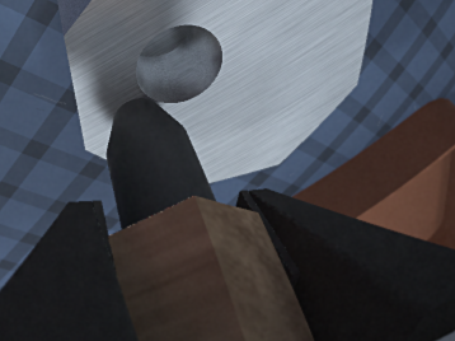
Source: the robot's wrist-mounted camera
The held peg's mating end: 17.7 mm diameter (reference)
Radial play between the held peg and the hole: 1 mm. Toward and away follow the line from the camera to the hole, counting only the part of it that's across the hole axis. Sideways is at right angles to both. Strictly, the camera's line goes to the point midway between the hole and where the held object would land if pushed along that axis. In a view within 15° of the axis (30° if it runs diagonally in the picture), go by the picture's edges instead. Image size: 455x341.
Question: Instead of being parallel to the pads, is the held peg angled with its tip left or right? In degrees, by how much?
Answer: Left, 1.7°
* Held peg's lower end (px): (137, 117)
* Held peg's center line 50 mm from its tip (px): (199, 319)
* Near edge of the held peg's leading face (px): (129, 100)
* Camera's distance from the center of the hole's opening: 9.9 cm
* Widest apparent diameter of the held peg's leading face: 49 px
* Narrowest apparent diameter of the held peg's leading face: 36 px
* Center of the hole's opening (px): (180, 66)
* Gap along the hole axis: 0 mm
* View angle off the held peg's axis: 41.1°
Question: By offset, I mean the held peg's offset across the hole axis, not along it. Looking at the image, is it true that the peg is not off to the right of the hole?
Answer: Yes
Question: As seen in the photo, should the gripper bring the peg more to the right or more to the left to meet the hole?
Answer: It should bring it more to the right.
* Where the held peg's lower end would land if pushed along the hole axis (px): (137, 117)
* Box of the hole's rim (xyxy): [136, 25, 222, 103]
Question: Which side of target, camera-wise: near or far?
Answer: Far.
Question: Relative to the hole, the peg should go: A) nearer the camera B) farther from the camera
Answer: A
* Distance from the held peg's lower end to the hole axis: 16 mm
